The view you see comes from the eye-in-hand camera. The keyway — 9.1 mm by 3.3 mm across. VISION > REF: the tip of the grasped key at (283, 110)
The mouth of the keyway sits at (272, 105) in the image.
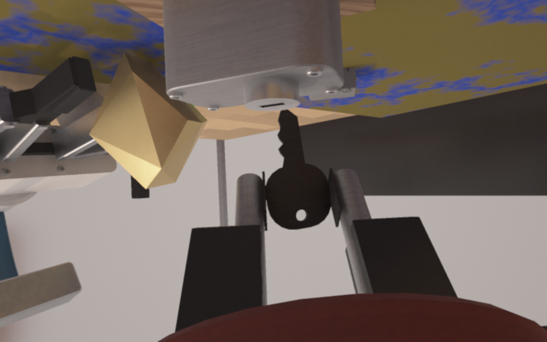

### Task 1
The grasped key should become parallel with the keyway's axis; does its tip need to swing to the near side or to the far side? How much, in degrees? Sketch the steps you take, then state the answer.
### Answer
If it were straight, the grasped key would be seen about 78° from end-on
It's seen about 78° from end-on
Its back end leans 78 - 78 = 0°
=> 0°
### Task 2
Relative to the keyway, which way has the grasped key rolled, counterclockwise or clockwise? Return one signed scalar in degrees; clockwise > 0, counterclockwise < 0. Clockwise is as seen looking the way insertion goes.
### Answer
28
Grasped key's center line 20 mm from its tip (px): (293, 167)
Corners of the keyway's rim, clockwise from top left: (258, 105), (282, 102), (285, 104), (262, 107)
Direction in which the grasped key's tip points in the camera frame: [-0.16, -0.99, 0.04]
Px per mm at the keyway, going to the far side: 0.6
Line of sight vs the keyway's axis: 77°
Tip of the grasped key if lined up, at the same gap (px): (272, 112)
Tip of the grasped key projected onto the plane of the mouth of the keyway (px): (283, 103)
